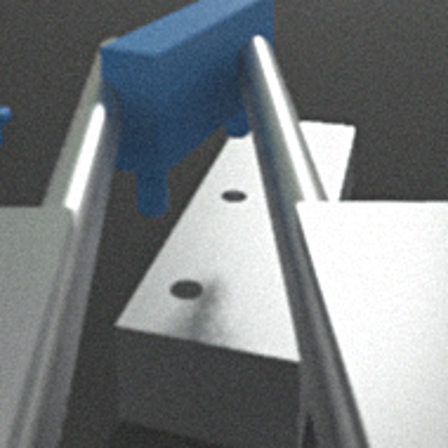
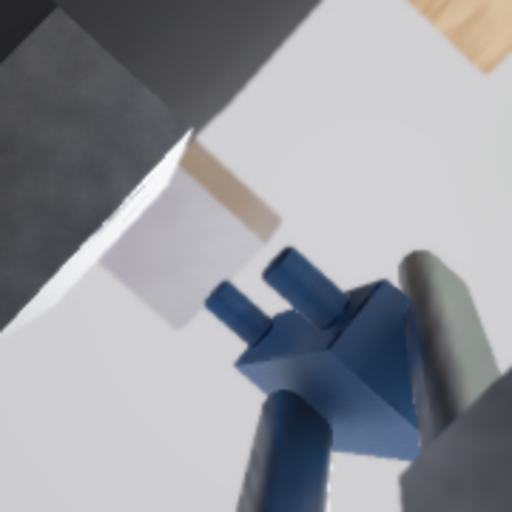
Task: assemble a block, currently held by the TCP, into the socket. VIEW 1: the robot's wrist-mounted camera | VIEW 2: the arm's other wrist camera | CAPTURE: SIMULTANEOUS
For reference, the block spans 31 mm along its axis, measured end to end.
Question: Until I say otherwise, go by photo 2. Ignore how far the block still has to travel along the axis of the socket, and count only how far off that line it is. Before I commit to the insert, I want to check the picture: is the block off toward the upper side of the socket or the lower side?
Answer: It's off toward the upper side in the picture.

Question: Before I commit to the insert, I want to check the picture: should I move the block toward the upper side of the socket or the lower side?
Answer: Move it toward the lower side in the picture.

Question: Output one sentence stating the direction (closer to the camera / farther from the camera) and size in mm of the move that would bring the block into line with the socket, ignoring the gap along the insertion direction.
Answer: Move it 4 mm farther from the camera.

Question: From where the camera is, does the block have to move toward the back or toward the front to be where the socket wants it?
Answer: back

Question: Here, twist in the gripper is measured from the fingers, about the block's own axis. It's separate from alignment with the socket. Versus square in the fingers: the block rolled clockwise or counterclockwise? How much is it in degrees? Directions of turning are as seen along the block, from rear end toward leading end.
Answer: Clockwise, 28°

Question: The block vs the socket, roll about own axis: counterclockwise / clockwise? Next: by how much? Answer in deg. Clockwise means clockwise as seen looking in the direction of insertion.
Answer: Clockwise, 10°

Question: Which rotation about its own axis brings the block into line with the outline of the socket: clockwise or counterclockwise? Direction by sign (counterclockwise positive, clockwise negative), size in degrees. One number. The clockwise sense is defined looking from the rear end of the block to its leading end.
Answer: 10

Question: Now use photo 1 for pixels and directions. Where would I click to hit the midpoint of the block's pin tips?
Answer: (199,169)

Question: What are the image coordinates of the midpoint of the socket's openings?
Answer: (212,237)

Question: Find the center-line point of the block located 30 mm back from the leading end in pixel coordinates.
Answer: (198,18)

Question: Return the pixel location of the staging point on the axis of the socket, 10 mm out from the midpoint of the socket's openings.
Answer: (212,191)

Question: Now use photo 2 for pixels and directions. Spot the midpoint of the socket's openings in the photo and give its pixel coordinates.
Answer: (136,201)

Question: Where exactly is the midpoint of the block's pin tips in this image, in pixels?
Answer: (240,277)

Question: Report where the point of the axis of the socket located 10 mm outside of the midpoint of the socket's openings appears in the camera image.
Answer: (193,252)

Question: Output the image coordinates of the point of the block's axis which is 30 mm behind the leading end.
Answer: (407,425)

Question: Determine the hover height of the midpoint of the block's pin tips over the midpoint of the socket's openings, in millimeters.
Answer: 16 mm

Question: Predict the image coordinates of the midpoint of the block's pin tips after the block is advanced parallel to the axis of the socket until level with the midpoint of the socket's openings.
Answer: (144,191)

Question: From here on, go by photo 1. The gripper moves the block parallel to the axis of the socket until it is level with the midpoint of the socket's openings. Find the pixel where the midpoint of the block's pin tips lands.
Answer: (200,247)
